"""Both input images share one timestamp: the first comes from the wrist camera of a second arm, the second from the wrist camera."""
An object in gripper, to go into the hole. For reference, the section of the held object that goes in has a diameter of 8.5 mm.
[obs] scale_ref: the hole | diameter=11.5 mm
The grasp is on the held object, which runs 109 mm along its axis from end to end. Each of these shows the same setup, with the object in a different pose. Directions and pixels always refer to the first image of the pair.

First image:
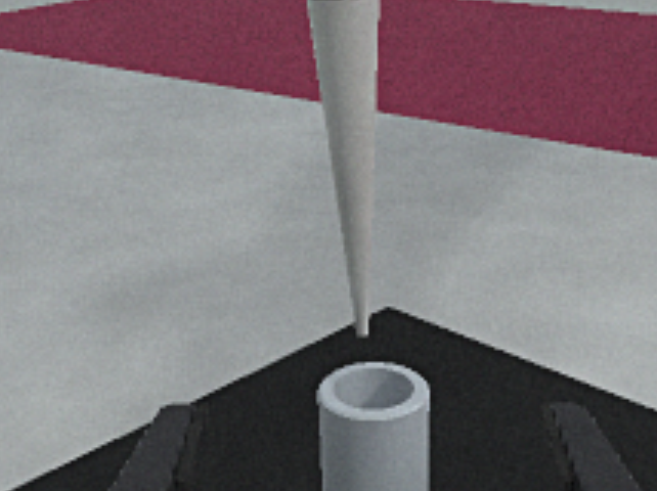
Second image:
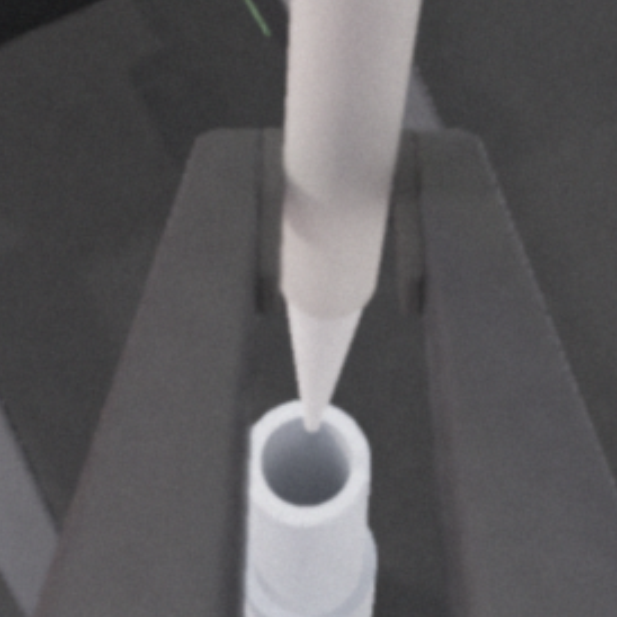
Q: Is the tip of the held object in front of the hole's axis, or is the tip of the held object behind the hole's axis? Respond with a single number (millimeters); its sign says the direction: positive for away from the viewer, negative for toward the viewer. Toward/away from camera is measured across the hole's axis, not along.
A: -1
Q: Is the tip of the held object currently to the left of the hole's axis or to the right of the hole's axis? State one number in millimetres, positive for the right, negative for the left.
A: -1
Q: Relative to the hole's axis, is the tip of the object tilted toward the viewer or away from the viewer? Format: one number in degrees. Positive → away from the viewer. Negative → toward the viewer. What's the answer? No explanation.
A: -1
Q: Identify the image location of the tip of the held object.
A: [362, 333]
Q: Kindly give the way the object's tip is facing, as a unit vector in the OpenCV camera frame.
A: [0.05, 0.90, 0.43]
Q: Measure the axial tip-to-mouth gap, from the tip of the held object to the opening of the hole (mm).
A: 9

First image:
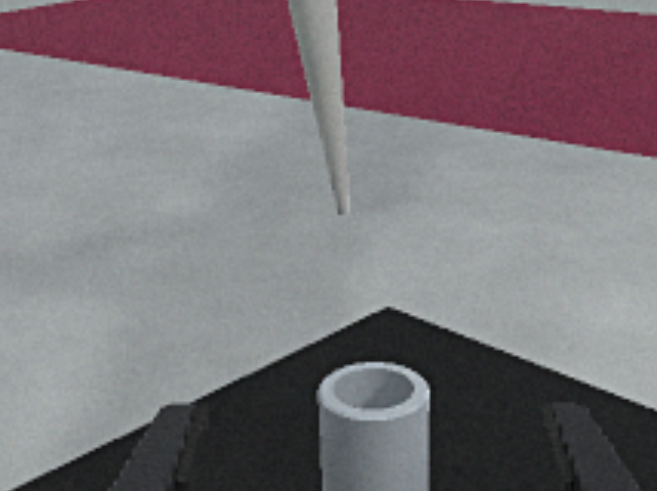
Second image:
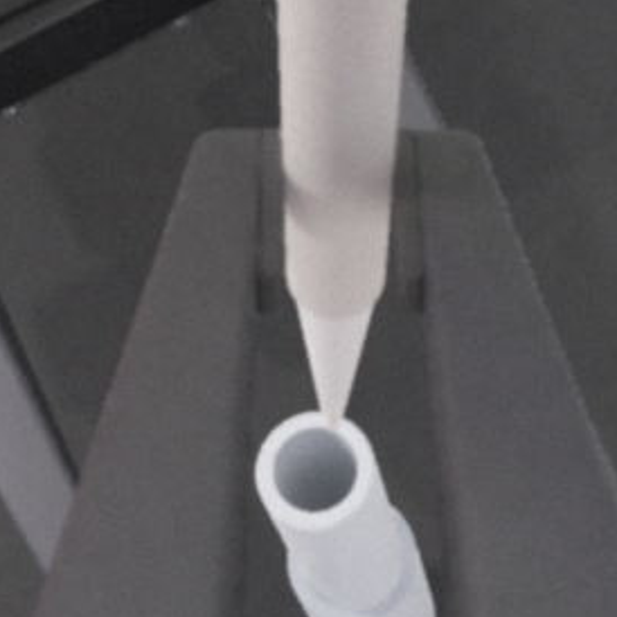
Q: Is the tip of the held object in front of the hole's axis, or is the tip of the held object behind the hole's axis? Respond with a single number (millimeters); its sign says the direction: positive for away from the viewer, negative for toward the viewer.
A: 4
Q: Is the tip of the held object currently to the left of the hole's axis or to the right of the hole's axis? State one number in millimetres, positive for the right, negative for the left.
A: -3
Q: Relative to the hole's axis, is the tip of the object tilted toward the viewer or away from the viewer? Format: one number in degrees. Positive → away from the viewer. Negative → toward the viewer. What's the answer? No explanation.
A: -3
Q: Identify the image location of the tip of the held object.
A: [343, 212]
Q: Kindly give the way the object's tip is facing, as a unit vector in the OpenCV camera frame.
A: [0.13, 0.91, 0.40]
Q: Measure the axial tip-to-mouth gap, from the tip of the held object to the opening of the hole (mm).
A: 25

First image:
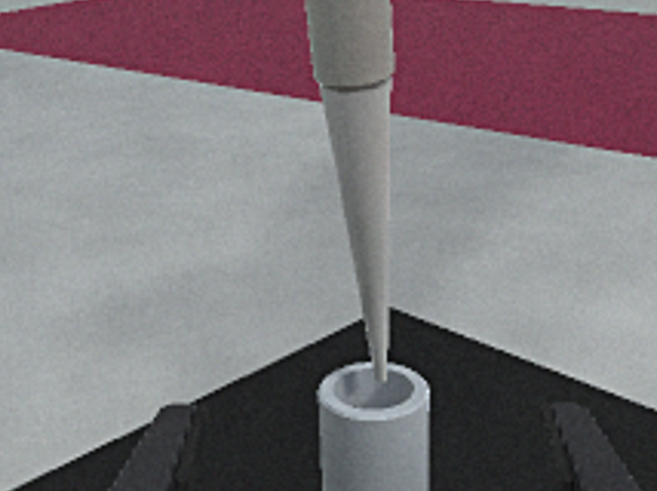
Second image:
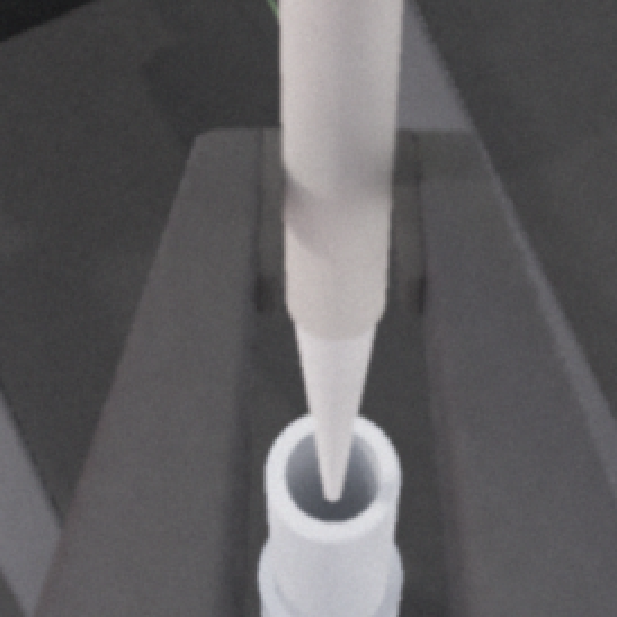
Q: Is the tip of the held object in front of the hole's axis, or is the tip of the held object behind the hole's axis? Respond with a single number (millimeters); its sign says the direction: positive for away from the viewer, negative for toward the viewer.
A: 2
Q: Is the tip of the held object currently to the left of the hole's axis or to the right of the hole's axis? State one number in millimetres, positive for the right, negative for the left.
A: 1
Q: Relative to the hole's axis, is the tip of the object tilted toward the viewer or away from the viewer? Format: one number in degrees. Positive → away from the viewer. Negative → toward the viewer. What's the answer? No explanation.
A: 7
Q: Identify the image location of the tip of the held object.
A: [381, 379]
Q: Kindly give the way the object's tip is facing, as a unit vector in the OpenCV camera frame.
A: [0.08, 0.83, 0.55]
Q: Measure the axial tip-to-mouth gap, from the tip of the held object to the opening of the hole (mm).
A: 0

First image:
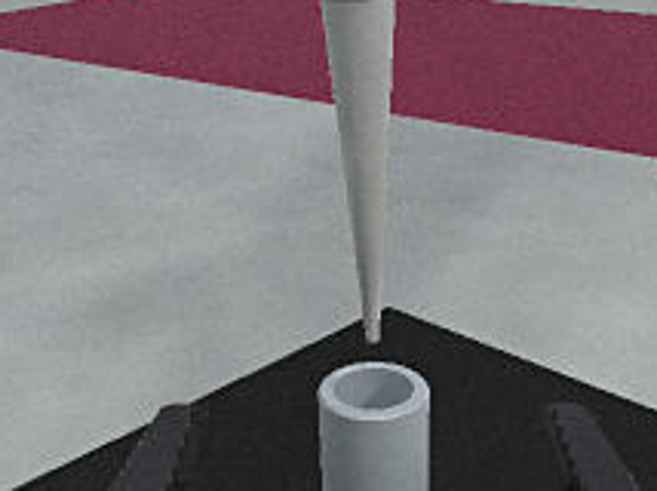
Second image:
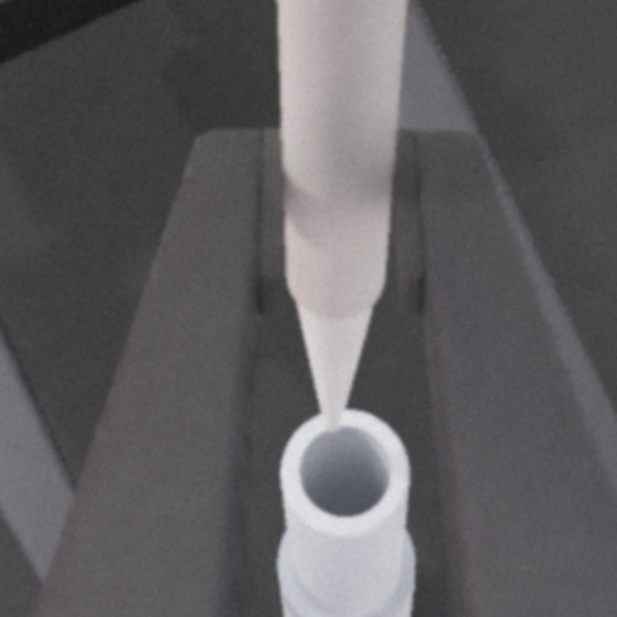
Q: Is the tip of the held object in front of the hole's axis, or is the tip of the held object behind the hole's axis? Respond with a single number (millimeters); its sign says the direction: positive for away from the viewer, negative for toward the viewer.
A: -3
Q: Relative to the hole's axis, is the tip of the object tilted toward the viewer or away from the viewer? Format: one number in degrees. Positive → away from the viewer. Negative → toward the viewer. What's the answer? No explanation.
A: 0
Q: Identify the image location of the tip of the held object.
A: [372, 339]
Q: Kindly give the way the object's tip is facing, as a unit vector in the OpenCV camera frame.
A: [0.04, 0.89, 0.45]
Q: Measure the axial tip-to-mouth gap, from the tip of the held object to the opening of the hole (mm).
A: 9
